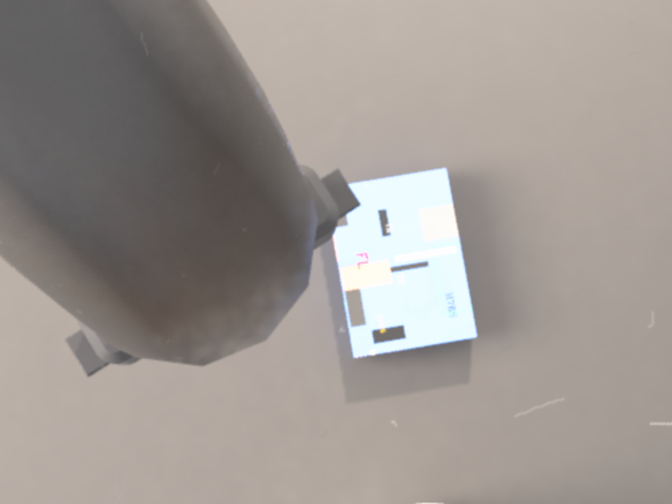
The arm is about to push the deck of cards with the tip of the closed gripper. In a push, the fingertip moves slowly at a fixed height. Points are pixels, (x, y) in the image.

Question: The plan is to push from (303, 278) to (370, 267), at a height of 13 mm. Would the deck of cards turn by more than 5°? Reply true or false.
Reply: false
